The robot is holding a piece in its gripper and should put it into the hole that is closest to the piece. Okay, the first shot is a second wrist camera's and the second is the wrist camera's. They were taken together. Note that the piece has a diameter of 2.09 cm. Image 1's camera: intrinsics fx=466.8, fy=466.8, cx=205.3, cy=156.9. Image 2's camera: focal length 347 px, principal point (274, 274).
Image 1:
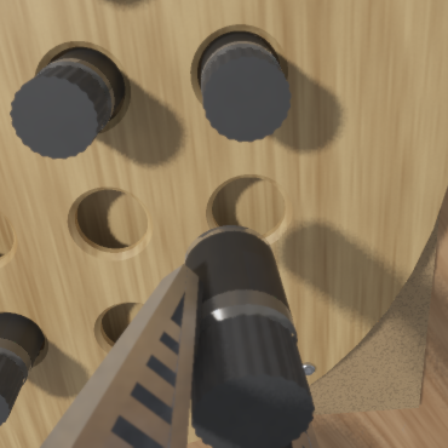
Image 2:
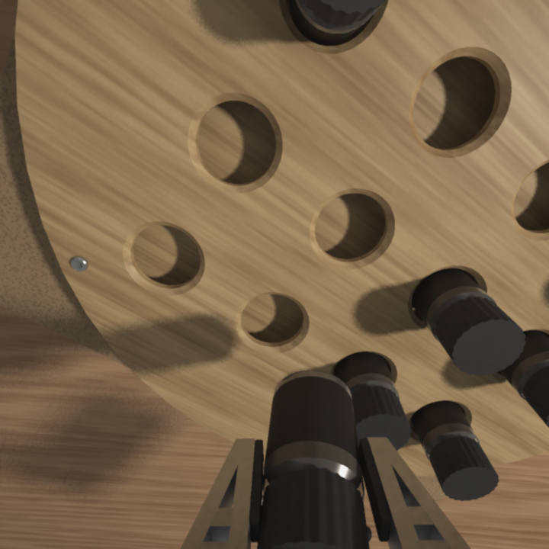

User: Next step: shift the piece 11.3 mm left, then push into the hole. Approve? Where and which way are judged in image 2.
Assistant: No. Tilt the piece's back end 5.0° right, pivoting on its leading end. Then make that move, and slide it straight in.
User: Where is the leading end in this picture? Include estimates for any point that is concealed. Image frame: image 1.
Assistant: (228, 257)
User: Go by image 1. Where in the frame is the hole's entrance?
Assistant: (249, 213)
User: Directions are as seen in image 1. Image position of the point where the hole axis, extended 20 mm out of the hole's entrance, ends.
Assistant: (255, 249)
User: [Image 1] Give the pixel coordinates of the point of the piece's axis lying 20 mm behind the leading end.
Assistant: (238, 321)
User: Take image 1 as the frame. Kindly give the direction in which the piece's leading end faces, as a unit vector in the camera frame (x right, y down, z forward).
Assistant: [-0.06, -0.44, 0.89]
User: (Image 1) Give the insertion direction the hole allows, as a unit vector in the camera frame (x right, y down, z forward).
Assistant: [0.00, -0.39, 0.92]
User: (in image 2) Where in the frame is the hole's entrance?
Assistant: (272, 324)
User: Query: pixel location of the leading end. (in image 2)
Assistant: (312, 394)
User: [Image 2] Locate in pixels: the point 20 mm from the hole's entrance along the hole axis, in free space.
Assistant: (271, 361)
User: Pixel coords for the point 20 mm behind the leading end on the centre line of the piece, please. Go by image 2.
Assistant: (312, 462)
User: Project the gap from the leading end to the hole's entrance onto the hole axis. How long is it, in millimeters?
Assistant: 34.6 mm
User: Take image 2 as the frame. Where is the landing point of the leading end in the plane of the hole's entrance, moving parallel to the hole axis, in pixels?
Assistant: (303, 322)
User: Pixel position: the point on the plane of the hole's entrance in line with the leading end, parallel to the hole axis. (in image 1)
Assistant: (223, 191)
